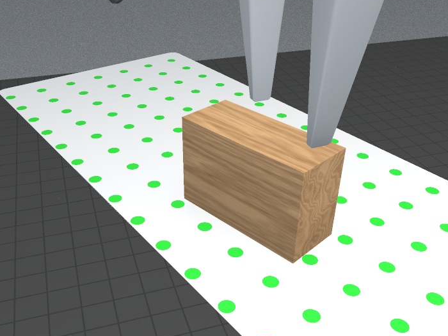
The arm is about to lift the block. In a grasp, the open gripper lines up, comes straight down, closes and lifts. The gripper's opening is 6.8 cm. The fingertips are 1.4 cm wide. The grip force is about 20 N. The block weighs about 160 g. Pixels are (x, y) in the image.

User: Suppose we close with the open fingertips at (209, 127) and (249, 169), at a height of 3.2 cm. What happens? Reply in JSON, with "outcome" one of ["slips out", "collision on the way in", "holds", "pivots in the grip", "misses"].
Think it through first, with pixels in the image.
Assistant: Way in: a finger hits the block at (244, 128).
Answer: {"outcome": "collision on the way in"}
